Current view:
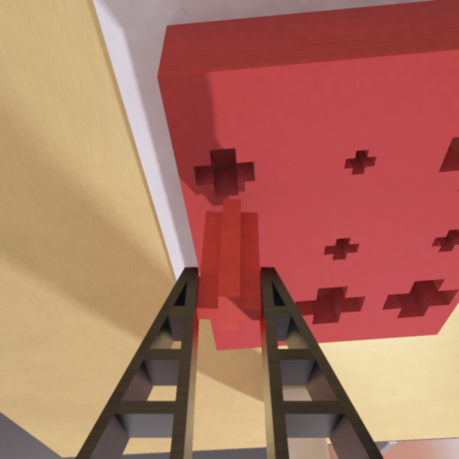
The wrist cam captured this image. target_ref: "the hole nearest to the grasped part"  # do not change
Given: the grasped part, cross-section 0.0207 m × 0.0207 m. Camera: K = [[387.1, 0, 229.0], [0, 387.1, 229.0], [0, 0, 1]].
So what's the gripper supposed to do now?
Swing the grasped part's back end 4° to the right, pivoting on its tip. Turn it 4° anticlockwise, as seen from its back end. Shift the grasped part 1.8 mm to the left and 15.1 mm toward the viewer. Then guide it straight in.

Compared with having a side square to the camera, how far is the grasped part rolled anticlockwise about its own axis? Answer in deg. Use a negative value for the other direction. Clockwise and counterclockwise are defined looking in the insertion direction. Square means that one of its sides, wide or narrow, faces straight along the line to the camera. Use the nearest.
1

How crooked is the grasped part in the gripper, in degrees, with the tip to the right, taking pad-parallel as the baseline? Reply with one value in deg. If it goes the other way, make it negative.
1

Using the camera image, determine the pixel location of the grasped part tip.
[231, 217]

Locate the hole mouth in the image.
[224, 173]

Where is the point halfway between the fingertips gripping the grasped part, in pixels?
[229, 279]

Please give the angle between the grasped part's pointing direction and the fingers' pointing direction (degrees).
2°

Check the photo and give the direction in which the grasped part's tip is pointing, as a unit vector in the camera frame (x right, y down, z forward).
[0.03, -0.73, 0.68]

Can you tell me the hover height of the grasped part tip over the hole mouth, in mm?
9.6 mm

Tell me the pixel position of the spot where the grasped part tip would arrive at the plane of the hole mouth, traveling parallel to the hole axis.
[230, 201]
